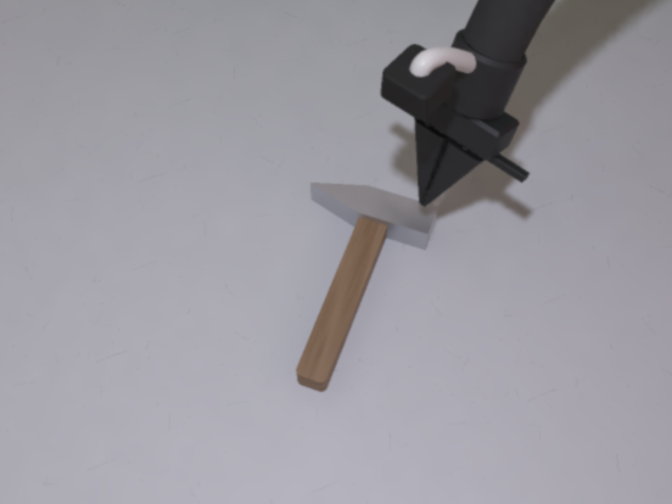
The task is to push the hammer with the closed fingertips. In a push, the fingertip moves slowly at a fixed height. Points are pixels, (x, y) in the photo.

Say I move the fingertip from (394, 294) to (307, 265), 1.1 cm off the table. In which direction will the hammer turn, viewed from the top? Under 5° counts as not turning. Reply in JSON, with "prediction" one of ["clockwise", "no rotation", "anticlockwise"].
{"prediction": "clockwise"}
